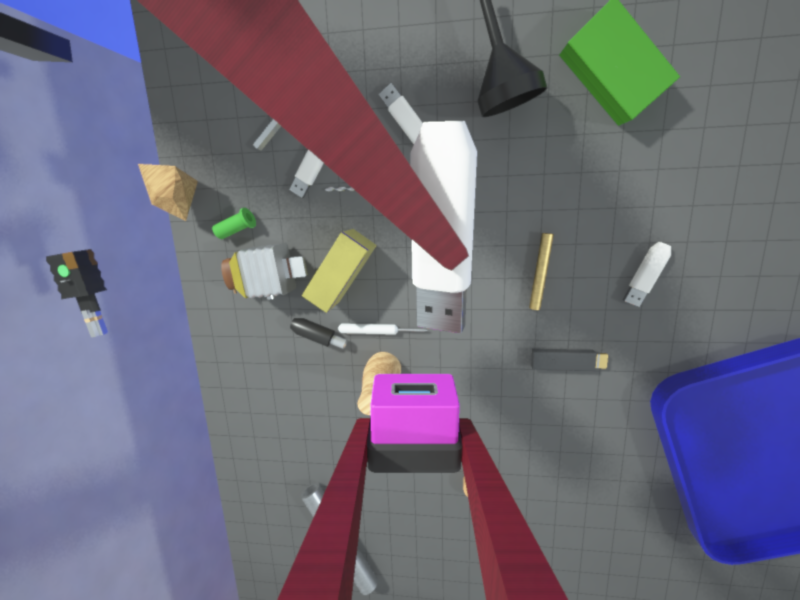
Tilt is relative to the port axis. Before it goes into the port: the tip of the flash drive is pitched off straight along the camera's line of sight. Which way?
Away from the lens

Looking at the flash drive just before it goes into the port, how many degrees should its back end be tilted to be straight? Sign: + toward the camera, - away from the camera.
-5°

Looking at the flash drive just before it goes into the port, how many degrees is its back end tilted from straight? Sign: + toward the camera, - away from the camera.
+5°

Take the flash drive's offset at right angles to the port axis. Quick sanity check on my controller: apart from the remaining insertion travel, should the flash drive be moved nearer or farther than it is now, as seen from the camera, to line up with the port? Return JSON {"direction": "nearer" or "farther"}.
{"direction": "farther"}

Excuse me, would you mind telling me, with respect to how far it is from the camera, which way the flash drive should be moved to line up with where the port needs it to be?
Farther from the camera

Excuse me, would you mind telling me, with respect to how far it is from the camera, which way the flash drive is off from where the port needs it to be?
Too near the camera

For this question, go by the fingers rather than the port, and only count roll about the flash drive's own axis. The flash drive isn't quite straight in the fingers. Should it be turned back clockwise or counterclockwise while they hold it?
It should be turned back counterclockwise, 22 degrees.

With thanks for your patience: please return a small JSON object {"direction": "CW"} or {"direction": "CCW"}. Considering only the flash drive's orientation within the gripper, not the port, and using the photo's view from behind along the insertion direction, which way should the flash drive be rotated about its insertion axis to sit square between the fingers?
{"direction": "CCW"}

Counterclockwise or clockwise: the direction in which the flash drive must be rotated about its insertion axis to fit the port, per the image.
counterclockwise

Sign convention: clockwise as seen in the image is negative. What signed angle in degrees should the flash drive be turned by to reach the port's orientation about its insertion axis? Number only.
22

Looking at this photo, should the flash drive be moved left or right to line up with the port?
It should be moved left.
